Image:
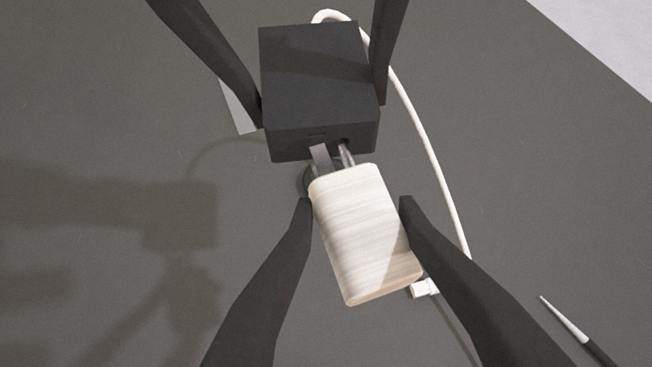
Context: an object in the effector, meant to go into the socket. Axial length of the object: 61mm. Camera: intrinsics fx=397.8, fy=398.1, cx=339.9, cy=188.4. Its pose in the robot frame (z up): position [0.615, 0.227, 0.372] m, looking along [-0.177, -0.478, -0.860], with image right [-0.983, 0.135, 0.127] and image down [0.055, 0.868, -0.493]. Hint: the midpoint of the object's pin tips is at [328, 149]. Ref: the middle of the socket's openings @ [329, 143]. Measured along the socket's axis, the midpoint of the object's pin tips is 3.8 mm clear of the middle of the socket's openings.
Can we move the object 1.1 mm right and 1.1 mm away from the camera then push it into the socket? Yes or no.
No. Swing the object's rear end 11 degrees left and 9 degrees toward the camera, pivoting on its tip. Then make that move, and guide it straight in.

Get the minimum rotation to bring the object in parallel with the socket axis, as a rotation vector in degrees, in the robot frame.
[7, 0, -13]

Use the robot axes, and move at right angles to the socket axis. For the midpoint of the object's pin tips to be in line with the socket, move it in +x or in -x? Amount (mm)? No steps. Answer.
-x, 1.3 mm

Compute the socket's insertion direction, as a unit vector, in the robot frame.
[0.00, -1.00, -0.03]

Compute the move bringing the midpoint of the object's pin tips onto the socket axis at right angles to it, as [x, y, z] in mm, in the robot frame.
[-1.3, 0.0, -0.9]
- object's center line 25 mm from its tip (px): [349, 202]
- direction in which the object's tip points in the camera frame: [-0.34, -0.87, 0.35]
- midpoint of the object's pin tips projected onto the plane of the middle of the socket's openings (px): [327, 142]
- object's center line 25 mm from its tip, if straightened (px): [336, 201]
